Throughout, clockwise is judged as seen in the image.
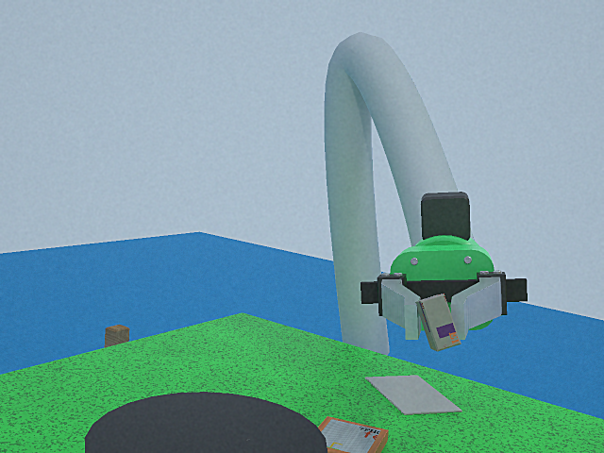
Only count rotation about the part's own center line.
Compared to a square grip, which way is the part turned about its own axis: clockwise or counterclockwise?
counterclockwise

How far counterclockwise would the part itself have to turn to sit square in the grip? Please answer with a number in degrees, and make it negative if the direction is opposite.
-17.0
